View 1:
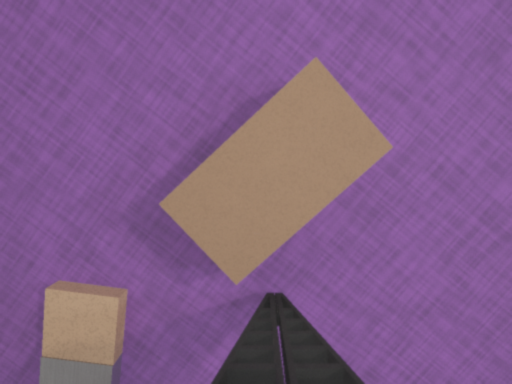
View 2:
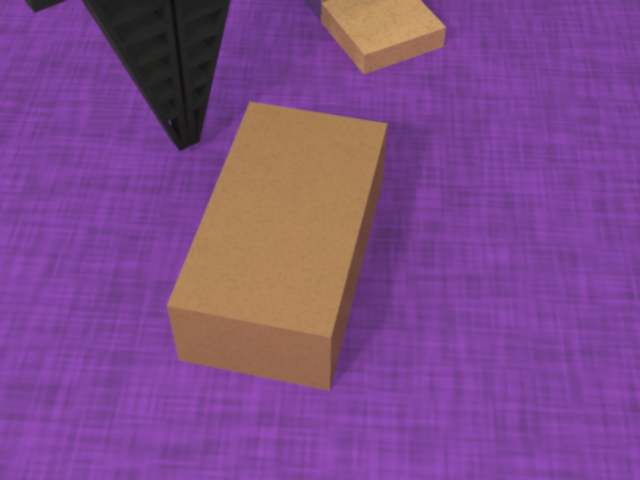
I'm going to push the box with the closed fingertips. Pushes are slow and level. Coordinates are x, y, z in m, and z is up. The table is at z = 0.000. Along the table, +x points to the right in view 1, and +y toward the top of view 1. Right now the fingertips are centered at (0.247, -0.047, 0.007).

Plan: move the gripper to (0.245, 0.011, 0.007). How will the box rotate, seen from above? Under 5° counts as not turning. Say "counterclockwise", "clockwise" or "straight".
clockwise

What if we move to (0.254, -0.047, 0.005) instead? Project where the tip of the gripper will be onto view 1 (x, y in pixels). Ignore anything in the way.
(285, 297)
